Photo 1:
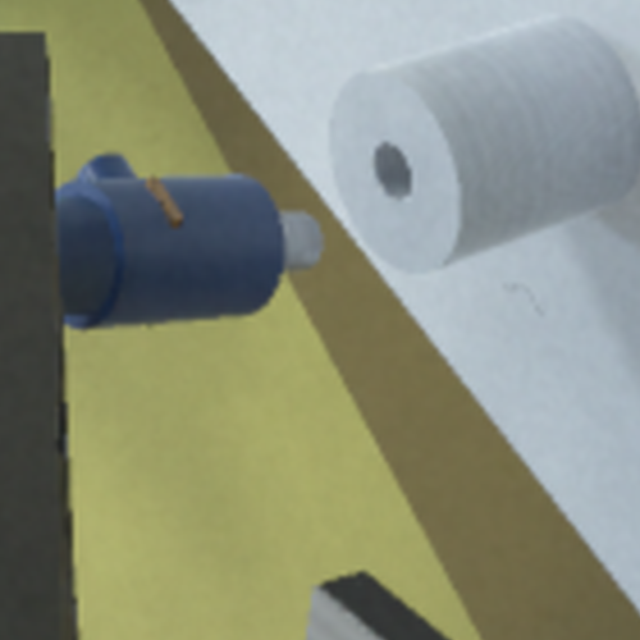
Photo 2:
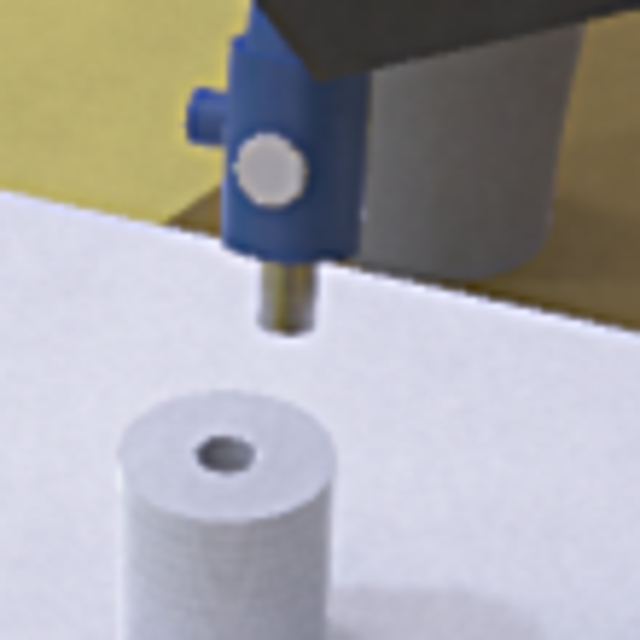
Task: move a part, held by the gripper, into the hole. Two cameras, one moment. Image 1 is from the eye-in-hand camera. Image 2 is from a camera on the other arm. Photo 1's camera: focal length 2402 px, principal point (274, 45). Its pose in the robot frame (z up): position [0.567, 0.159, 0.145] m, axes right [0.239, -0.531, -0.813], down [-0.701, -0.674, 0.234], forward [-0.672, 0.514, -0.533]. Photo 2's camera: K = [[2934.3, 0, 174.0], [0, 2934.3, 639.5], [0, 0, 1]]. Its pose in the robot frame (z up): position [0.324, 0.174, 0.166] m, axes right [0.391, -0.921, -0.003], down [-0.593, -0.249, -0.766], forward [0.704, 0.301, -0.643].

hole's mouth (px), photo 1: (392, 172)
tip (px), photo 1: (303, 241)
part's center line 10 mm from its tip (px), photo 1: (174, 249)
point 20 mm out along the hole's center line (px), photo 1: (127, 260)
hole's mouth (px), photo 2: (226, 453)
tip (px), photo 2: (286, 327)
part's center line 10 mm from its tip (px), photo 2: (295, 162)
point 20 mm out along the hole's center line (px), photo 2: (229, 172)
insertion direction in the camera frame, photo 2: [0.00, 0.77, 0.64]
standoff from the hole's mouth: 10 mm
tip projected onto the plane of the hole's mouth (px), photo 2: (283, 457)
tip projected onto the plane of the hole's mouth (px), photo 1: (426, 199)

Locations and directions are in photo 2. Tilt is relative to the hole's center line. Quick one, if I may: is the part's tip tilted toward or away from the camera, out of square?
Toward

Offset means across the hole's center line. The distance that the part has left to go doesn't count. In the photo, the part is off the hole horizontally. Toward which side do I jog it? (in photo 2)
The left side

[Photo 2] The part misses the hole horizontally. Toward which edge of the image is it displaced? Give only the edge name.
right
